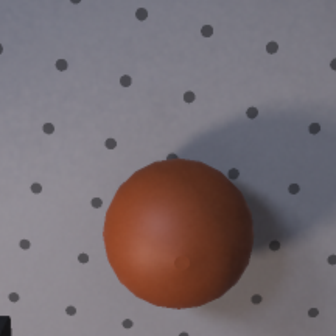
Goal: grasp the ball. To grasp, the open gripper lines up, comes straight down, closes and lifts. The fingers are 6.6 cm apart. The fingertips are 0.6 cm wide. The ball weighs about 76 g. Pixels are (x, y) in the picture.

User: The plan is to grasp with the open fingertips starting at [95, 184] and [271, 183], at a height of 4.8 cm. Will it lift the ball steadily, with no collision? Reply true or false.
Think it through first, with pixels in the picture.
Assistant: Way in: clear.
The fingers overlap it by 0.3 cm from their tips.
They only catch its edge, so the first finger pushes it aside.
Answer: false
